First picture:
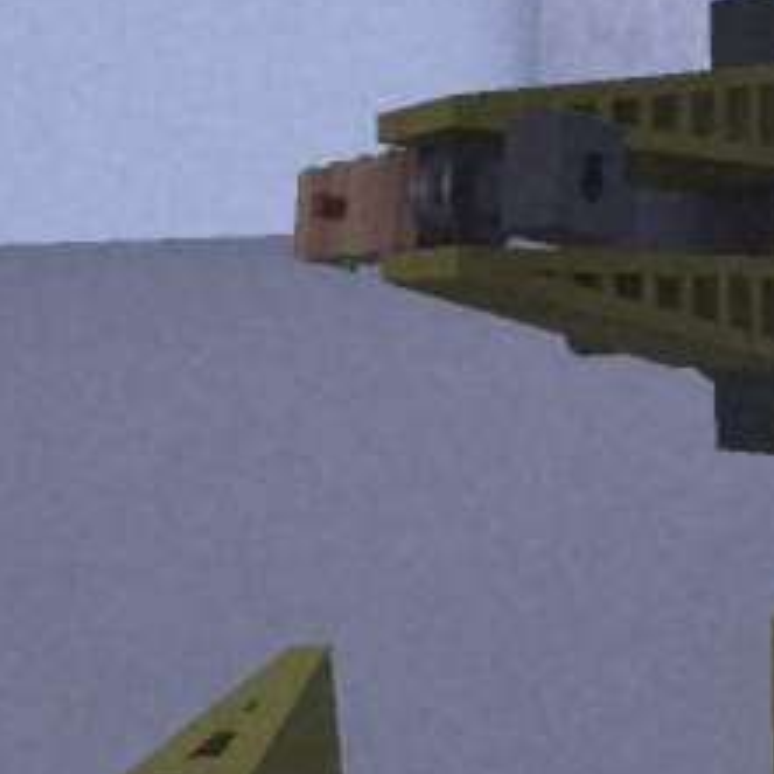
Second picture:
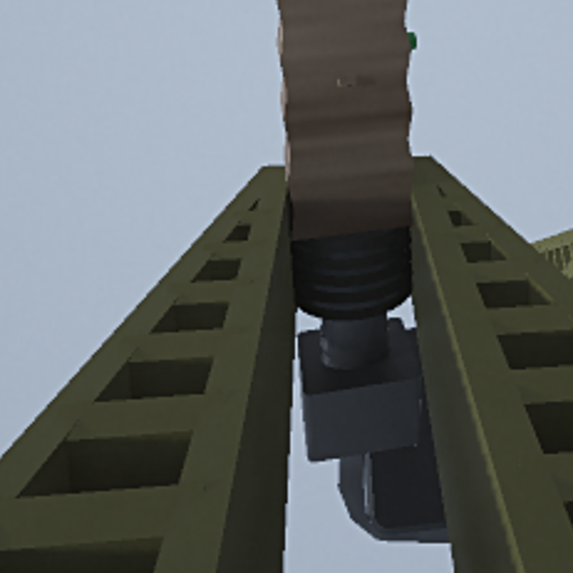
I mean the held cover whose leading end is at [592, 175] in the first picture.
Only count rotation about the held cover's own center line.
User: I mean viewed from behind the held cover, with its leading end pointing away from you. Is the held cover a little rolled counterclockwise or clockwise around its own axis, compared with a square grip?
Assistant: counterclockwise

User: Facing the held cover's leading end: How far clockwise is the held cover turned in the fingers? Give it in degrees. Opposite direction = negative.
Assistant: 7

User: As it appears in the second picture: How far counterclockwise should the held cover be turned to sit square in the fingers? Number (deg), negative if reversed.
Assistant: -7
